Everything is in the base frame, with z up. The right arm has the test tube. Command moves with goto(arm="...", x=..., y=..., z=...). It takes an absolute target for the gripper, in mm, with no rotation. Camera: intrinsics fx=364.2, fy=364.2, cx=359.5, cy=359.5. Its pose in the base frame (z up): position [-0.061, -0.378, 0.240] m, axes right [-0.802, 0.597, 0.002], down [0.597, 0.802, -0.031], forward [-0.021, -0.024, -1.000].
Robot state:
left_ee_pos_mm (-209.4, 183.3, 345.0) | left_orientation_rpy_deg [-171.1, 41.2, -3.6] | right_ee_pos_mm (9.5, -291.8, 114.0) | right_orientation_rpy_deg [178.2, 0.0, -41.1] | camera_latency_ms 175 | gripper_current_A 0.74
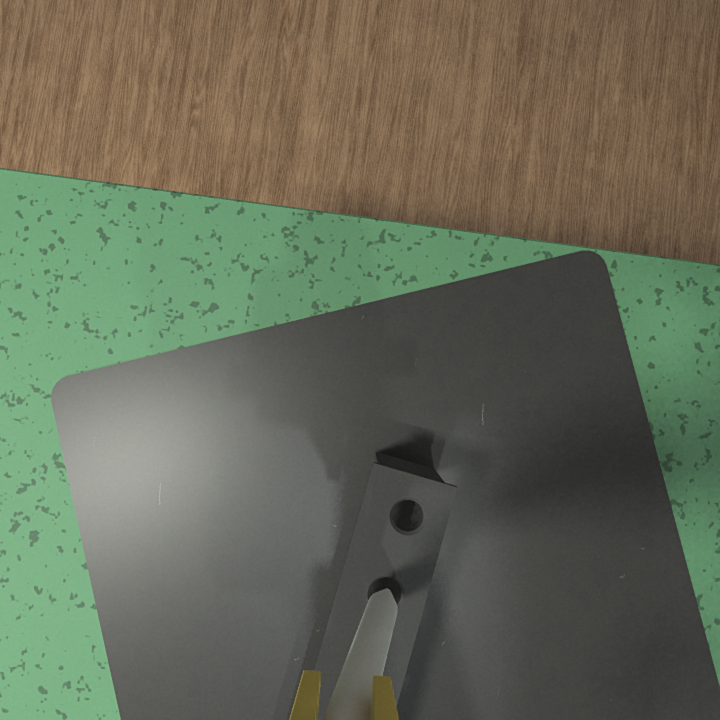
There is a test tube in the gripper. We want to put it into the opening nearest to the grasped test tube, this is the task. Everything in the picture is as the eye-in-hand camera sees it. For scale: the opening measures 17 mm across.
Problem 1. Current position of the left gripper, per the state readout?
(-209.4, 183.3, 345.0)
